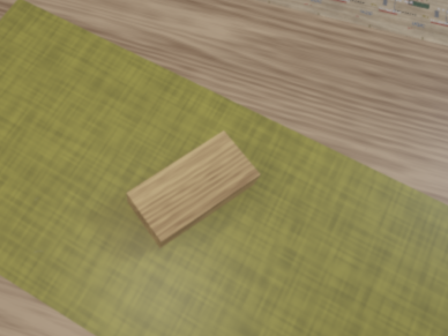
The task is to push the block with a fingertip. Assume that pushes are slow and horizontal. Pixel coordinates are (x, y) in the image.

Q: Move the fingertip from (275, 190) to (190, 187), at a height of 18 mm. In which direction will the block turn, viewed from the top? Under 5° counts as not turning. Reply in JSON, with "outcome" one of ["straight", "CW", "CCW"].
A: {"outcome": "CCW"}
